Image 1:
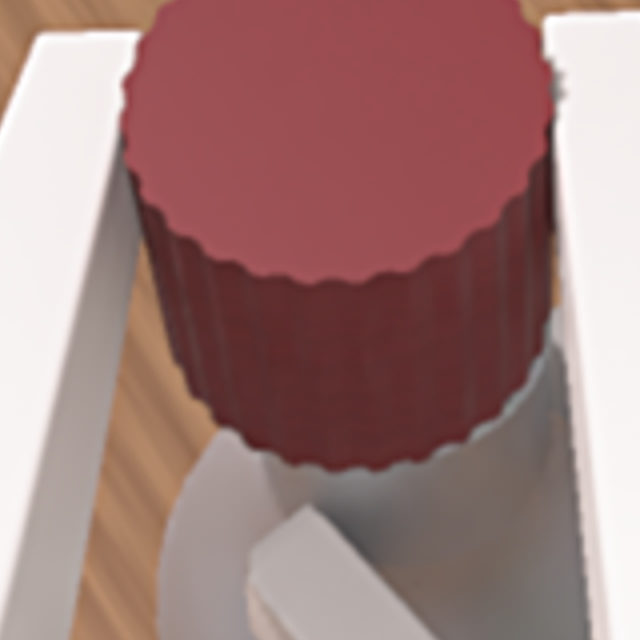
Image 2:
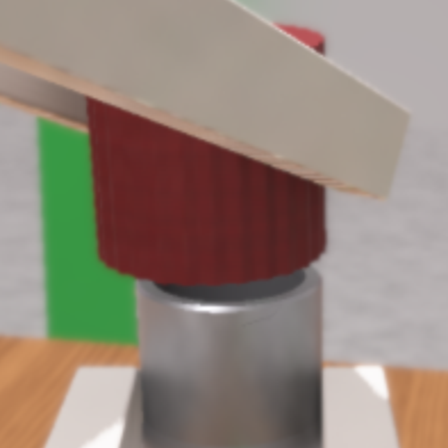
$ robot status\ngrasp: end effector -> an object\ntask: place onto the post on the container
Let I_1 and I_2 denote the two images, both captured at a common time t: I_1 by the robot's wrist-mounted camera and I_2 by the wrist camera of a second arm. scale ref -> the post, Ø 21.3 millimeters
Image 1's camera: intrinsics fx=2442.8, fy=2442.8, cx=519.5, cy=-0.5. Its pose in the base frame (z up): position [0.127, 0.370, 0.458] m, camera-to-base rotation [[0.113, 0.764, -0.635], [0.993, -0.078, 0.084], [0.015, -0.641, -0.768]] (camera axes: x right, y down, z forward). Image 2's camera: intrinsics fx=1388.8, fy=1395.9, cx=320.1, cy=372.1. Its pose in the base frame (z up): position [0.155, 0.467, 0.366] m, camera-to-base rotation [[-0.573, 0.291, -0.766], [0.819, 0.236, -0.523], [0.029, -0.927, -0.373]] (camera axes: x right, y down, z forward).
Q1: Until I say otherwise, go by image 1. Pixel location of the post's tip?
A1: (395, 317)
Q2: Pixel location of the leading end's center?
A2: (359, 298)
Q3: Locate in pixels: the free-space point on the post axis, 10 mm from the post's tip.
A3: (388, 237)
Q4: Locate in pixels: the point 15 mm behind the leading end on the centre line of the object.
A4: (345, 173)
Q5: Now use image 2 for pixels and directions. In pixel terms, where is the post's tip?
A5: (229, 276)
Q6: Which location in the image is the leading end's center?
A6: (212, 248)
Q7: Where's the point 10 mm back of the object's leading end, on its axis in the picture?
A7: (209, 161)
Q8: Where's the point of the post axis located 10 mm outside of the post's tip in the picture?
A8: (226, 190)
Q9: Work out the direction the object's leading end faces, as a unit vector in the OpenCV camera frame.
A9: [0.01, 0.92, 0.39]
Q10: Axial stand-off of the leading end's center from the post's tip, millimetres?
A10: 3 mm
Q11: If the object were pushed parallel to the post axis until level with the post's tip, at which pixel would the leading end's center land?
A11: (213, 272)
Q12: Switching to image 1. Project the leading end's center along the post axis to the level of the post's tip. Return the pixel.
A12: (361, 320)
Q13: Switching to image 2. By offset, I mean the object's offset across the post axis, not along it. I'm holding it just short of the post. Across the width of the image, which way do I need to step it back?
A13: To the right.
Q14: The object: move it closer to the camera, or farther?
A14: Closer
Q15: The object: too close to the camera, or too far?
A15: Too far
